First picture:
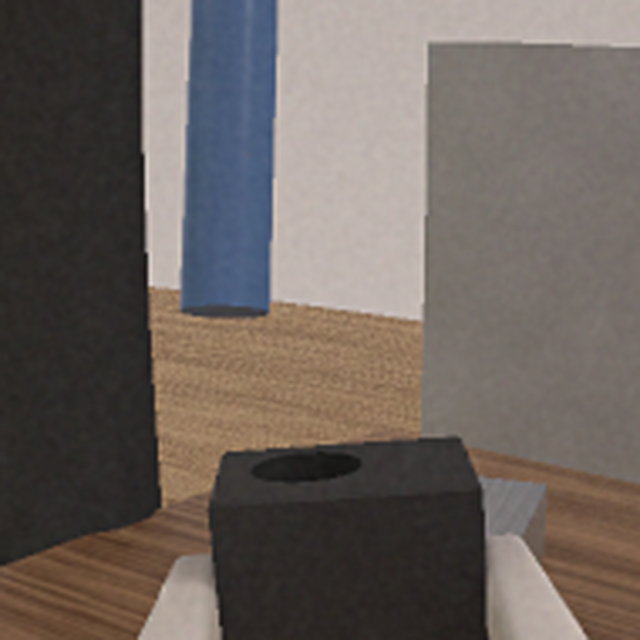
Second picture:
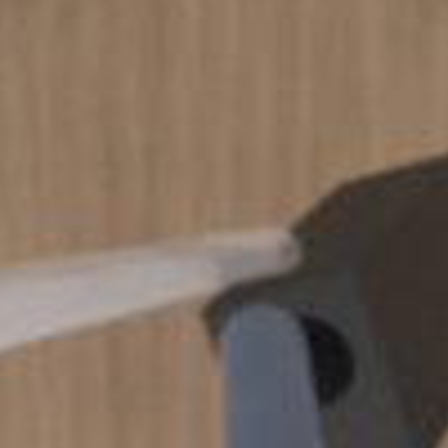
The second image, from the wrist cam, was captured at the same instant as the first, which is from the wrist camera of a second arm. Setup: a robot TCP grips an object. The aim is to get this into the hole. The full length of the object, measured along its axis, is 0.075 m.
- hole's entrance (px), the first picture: [306, 466]
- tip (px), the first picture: [224, 312]
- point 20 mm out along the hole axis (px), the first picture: [292, 295]
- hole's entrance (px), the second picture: [307, 362]
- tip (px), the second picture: [262, 346]
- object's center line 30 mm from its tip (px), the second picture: [271, 433]
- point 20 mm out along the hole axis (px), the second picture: [264, 413]
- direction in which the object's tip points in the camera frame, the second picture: [0.02, -0.48, 0.88]
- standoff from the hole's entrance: 18 mm
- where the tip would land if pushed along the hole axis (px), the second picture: [301, 303]
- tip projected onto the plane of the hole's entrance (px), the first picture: [239, 467]
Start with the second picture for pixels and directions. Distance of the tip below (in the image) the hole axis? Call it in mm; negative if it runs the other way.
-8
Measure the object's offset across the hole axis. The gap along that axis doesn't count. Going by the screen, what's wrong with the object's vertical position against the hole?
It's high
